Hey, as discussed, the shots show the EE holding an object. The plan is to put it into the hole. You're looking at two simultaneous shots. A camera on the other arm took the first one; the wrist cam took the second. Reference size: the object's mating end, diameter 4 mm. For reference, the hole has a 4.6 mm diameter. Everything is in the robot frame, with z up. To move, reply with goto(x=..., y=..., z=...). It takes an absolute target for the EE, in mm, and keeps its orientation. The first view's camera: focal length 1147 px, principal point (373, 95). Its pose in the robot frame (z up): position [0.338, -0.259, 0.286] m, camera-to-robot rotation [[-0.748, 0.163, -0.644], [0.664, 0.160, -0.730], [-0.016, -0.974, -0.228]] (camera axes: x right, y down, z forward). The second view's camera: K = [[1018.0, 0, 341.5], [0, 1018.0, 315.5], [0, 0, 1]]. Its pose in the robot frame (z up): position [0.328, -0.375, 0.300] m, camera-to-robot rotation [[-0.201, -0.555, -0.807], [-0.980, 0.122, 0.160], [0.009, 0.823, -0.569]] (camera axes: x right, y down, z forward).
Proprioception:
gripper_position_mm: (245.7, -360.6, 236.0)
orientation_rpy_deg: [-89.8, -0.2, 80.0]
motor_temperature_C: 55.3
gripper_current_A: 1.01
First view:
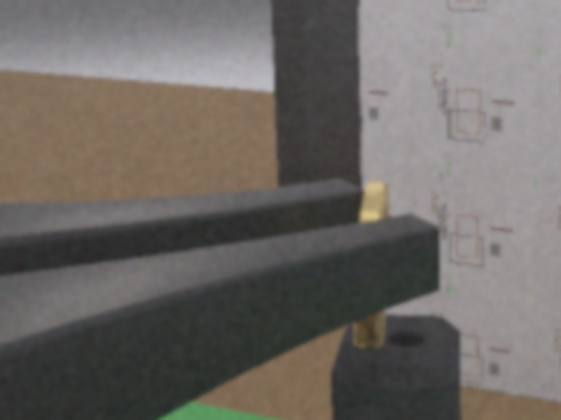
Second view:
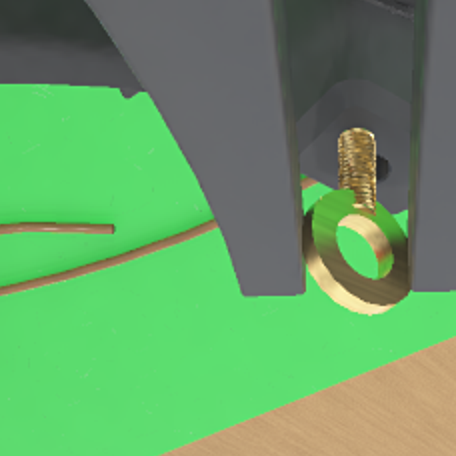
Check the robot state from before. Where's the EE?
(245.7, -360.6, 236.0)

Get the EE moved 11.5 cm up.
goto(x=245.7, y=-360.6, z=351.0)

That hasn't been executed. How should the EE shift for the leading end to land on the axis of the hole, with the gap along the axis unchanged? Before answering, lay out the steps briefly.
Now at (245.7, -360.6, 236.0)
Move by (-6.9, -0.2, 0.0)
x: 245.7 - 6.9 = 238.8
y: -360.6 - 0.2 = -360.8
z: 236.0 + 0.0 = 236.0
Final answer: goto(x=238.8, y=-360.8, z=236.0)

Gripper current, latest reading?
1.01 A
